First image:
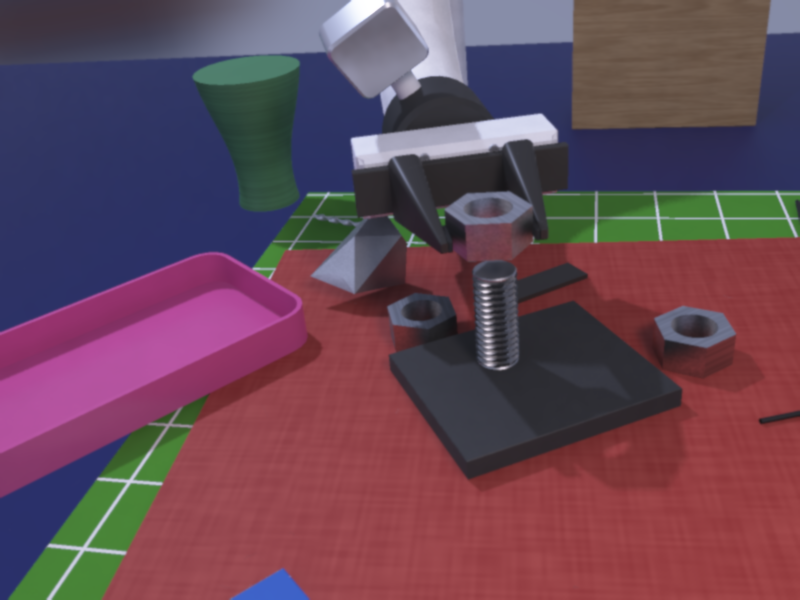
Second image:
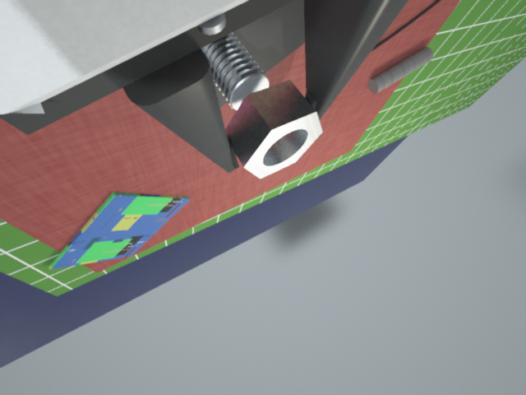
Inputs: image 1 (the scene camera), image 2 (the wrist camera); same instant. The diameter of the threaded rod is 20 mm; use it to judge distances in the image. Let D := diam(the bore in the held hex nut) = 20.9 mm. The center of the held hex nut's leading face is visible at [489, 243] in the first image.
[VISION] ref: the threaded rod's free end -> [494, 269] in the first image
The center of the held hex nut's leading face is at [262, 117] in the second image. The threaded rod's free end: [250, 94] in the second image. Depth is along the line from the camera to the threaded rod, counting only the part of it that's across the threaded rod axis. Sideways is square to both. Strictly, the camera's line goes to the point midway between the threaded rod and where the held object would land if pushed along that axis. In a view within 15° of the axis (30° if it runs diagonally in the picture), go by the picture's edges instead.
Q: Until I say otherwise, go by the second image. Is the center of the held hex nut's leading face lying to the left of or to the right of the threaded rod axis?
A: left
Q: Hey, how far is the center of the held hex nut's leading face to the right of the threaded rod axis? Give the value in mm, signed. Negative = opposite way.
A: -1.7
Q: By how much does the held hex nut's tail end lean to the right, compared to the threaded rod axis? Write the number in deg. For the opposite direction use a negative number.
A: 0
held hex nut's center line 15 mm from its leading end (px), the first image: [488, 211]
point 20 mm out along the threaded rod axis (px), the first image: [493, 228]
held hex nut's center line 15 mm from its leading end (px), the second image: [282, 144]
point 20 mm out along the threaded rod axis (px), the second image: [275, 128]
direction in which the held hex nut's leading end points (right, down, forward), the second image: [-0.52, -0.80, 0.31]
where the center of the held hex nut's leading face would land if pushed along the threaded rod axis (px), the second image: [247, 96]
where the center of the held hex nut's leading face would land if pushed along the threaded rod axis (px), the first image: [490, 269]
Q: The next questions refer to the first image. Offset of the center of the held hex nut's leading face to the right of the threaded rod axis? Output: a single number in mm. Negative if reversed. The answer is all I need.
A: -1.7
